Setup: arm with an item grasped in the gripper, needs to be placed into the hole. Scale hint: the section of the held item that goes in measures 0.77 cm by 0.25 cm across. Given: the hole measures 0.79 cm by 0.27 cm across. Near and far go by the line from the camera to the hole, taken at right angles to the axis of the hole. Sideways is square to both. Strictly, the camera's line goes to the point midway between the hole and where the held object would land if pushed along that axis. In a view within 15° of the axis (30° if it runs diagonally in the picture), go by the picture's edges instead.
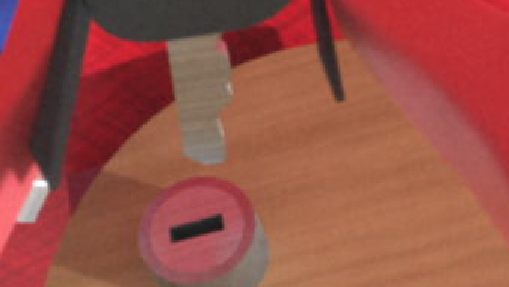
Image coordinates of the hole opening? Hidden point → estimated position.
(196, 228)
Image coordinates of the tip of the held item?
(213, 156)
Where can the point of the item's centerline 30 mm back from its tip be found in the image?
(195, 12)
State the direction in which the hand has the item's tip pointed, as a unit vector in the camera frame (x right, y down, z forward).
[0.10, 0.63, 0.77]
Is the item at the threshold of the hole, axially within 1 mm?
No
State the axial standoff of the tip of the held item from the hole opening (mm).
11.7 mm
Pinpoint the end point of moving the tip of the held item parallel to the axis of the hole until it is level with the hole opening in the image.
(232, 199)
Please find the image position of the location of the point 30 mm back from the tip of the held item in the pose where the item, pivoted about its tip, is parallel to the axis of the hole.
(152, 19)
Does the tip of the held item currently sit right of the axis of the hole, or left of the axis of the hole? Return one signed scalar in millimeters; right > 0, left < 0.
6.4
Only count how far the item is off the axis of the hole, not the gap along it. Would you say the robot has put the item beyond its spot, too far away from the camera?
Yes
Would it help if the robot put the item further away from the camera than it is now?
No
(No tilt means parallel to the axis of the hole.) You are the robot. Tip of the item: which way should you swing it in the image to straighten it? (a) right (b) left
a
